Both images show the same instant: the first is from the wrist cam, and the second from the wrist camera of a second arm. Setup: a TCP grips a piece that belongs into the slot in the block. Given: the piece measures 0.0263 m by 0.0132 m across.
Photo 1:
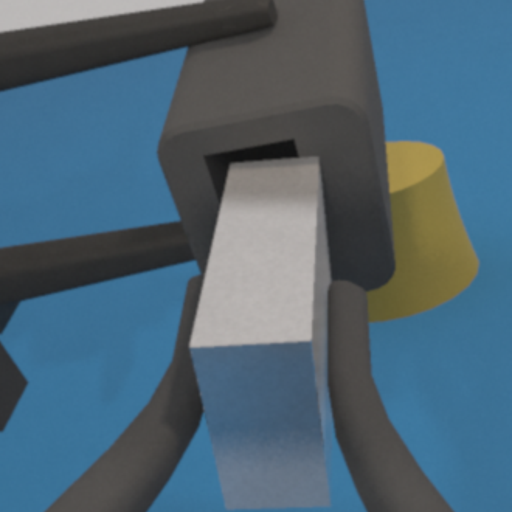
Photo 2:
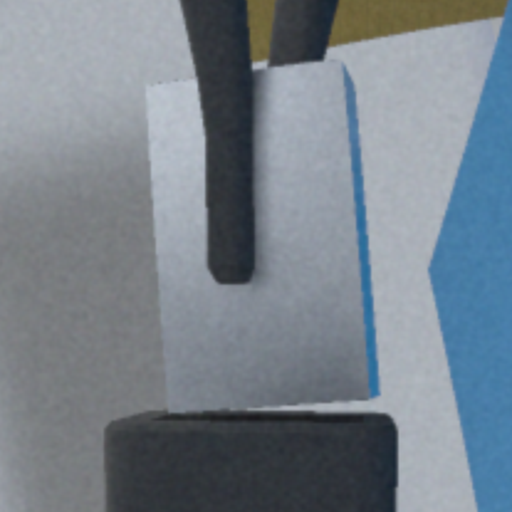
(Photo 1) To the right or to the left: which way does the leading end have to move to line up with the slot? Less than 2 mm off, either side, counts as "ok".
Left

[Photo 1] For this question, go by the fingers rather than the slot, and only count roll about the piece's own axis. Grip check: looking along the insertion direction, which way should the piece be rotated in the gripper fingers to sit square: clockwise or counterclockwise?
Clockwise

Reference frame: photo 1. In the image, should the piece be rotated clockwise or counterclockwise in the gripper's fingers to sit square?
clockwise

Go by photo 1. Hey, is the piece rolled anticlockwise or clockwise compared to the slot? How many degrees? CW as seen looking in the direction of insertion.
6 degrees clockwise

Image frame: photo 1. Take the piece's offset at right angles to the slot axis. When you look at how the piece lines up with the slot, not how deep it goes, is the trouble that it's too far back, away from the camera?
Yes

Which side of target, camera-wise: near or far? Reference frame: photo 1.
Far.

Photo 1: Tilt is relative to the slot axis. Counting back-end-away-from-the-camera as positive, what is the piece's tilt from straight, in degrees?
-5 degrees

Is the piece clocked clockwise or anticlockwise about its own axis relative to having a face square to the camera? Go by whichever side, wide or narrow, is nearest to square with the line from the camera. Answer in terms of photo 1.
Anticlockwise

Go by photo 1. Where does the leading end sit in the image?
[284, 235]

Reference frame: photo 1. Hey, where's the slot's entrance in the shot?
[269, 220]

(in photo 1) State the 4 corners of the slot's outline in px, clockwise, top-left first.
[203, 155], [294, 138], [330, 279], [248, 291]

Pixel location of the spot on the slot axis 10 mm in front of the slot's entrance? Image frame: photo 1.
[265, 259]

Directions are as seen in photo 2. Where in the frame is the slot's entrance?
[260, 418]

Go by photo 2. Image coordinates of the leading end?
[277, 405]

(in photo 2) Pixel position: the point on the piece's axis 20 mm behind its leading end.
[265, 255]

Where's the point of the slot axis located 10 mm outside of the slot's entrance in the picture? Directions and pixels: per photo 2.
[260, 341]

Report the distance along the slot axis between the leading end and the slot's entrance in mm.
2 mm

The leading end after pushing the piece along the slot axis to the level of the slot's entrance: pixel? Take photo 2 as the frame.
[277, 417]

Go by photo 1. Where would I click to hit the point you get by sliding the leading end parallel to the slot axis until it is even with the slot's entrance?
[284, 229]
